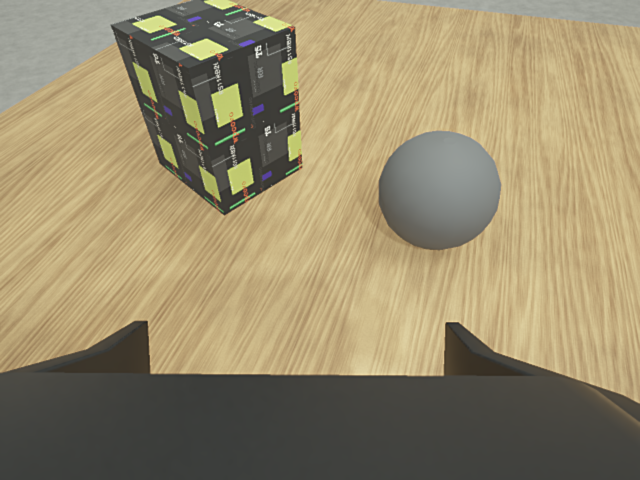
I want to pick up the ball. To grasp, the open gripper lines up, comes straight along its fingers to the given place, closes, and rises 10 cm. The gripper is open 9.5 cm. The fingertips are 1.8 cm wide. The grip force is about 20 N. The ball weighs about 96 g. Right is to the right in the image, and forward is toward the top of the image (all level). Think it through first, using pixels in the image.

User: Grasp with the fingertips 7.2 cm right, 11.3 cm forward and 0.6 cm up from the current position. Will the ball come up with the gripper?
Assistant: Open fingertips: (354, 134) and (548, 133)
Their height above the table: 7.6 cm
Way in: clear.
Between the pads: nothing. They close 0.5 cm short of it.
Answer: No
